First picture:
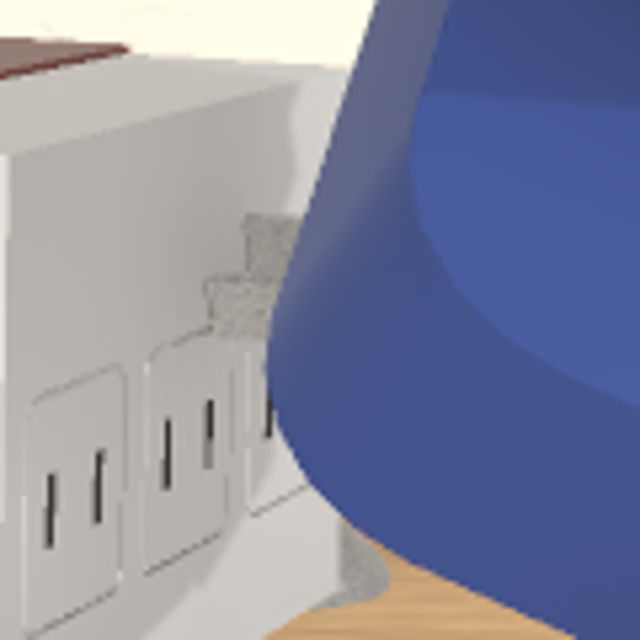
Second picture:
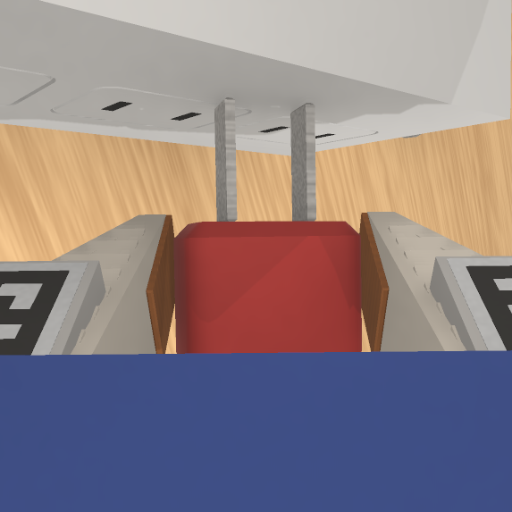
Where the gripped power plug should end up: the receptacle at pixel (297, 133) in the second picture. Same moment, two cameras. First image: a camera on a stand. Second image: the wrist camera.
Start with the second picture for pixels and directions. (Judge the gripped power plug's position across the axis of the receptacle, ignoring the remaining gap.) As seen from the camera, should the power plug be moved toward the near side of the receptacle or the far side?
far
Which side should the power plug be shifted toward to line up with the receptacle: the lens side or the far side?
the far side
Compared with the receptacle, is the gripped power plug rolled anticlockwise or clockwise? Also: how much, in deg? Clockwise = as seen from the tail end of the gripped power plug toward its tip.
anticlockwise, 22°
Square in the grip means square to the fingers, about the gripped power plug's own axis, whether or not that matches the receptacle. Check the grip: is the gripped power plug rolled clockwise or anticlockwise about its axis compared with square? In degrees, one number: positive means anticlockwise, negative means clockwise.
-19
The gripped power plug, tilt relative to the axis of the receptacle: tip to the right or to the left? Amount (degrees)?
0°
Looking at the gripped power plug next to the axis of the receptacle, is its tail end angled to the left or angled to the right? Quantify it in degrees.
0°
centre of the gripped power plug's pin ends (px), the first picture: (228, 275)
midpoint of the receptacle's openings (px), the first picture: (287, 397)
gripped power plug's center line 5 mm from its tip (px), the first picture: (276, 277)
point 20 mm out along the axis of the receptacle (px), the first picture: (473, 411)
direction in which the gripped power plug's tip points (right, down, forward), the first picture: [-0.98, -0.06, 0.17]
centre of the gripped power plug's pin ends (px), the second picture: (264, 104)
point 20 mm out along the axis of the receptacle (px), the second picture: (298, 234)
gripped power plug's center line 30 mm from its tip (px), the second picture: (267, 298)
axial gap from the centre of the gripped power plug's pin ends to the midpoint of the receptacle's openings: 0.2 mm
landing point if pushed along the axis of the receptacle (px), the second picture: (264, 103)
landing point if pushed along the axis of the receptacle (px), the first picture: (226, 275)
